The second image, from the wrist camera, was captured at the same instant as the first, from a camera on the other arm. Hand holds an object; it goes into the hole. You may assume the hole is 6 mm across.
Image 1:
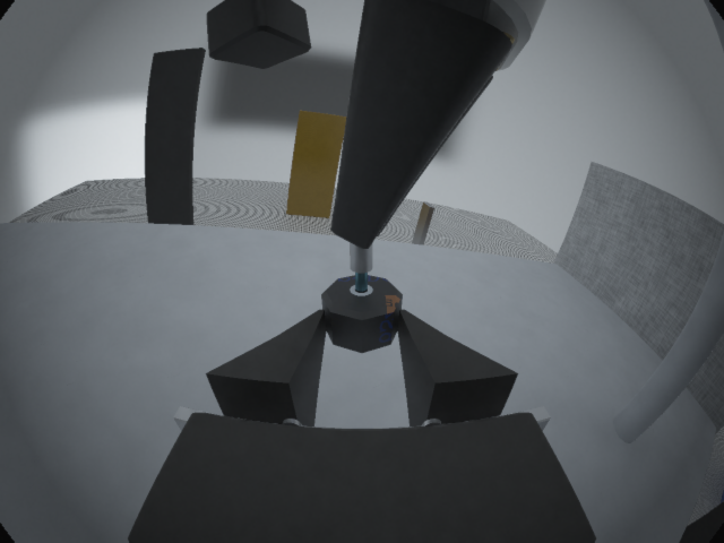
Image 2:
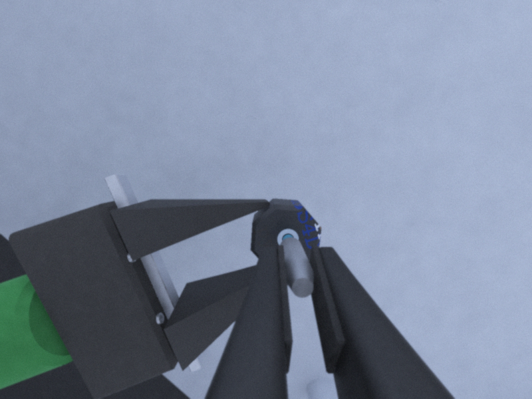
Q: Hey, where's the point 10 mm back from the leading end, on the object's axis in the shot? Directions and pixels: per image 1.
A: (361, 269)
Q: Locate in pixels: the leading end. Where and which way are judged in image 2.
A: (288, 239)
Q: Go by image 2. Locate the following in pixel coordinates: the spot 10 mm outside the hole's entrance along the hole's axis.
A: (290, 246)
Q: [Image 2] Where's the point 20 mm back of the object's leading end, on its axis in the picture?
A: (293, 256)
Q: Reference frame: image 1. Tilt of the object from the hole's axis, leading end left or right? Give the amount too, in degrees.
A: 0°
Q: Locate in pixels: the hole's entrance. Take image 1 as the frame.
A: (361, 289)
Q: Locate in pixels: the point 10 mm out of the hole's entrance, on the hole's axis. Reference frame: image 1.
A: (361, 270)
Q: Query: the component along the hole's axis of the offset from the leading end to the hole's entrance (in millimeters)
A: 0.2
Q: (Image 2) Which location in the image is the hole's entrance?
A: (288, 239)
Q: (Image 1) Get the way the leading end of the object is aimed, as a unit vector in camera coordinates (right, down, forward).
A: [0.00, 0.88, 0.47]
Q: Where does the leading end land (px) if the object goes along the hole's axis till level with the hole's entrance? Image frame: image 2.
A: (288, 239)
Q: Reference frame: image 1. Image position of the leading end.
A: (361, 289)
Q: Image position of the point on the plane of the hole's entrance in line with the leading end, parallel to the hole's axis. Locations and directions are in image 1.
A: (361, 289)
